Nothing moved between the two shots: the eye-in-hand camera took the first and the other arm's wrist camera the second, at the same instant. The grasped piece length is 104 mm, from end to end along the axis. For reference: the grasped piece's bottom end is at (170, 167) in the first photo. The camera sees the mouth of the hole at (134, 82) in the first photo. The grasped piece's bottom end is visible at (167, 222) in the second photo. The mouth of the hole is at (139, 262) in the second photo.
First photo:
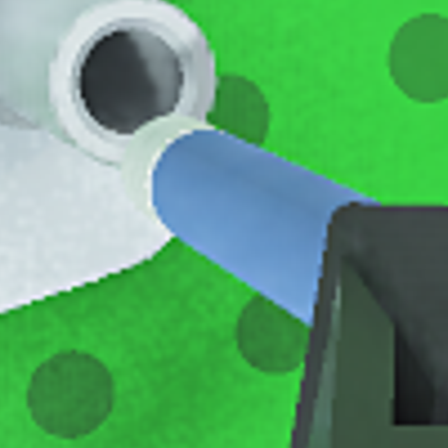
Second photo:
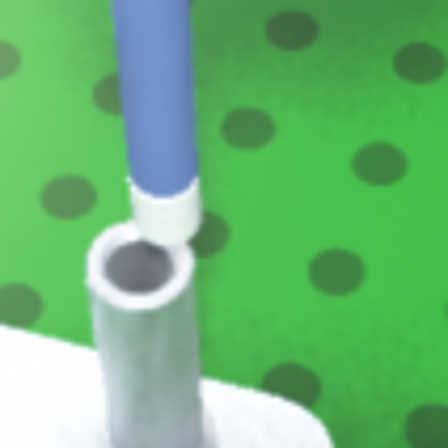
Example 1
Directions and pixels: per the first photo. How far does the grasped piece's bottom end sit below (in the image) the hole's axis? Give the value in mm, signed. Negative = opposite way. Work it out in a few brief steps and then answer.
Leading end at (170, 167), hole at (134, 82)
Gap along the axis ≈ 12.8 mm
Pushed straight in, it lands at (133, 147)
Its miss has a component of 64.5 px down in the image
Scale that way ≈ 11.92 px/mm
Offset = 64.5 / 11.92 = 5.4 mm
=> 5.4
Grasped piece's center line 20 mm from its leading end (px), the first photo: (239, 205)
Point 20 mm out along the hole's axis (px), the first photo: (194, 108)
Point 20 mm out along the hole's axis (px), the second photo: (129, 167)
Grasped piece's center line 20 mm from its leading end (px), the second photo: (159, 119)
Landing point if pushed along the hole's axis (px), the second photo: (172, 280)
